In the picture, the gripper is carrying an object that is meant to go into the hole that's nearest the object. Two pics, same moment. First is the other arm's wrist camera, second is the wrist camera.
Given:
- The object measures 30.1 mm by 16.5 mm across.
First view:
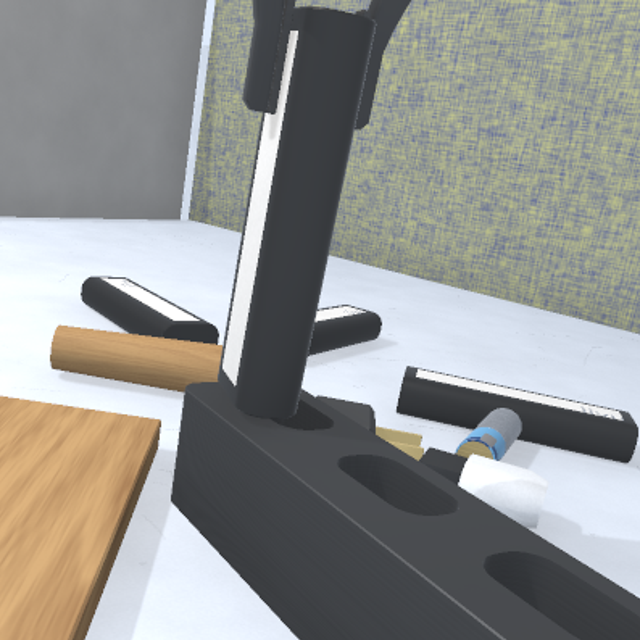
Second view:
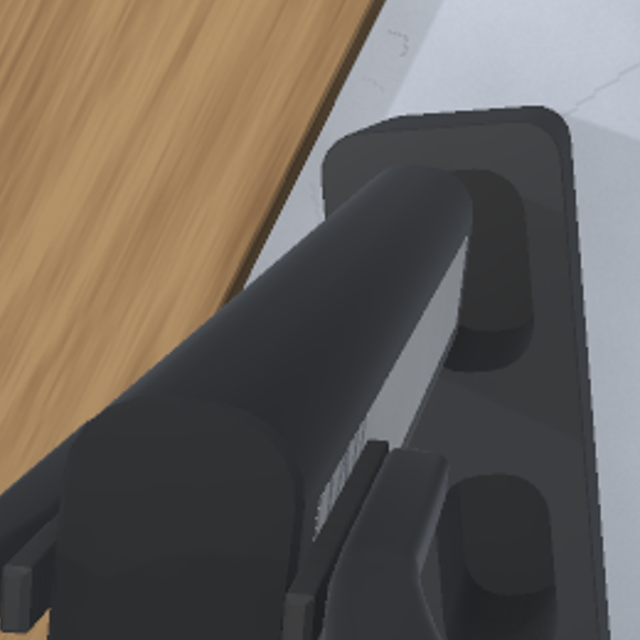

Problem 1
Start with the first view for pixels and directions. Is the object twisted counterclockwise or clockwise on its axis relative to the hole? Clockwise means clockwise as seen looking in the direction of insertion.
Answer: Clockwise

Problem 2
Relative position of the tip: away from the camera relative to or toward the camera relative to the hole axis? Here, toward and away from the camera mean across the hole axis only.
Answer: Toward

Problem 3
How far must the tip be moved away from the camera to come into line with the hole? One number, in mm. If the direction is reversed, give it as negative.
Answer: +2.6

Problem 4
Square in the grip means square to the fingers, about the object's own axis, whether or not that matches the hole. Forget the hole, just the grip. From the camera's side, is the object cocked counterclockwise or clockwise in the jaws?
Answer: clockwise

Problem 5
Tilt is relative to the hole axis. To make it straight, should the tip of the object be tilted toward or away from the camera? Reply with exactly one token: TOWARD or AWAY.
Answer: TOWARD

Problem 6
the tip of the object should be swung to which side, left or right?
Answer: right

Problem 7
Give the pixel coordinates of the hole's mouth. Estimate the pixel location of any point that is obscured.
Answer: x=285, y=408

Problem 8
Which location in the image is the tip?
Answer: x=255, y=396

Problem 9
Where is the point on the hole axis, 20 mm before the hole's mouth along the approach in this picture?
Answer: x=297, y=336

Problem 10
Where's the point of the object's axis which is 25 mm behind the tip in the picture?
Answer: x=272, y=306

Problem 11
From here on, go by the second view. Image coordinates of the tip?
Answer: x=411, y=262

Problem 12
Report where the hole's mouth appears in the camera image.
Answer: x=471, y=271

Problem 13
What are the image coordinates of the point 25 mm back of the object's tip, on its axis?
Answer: x=377, y=312

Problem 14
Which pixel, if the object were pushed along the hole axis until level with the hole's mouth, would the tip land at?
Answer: x=415, y=259

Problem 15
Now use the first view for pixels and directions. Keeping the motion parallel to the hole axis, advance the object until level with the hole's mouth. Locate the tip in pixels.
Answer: x=253, y=406
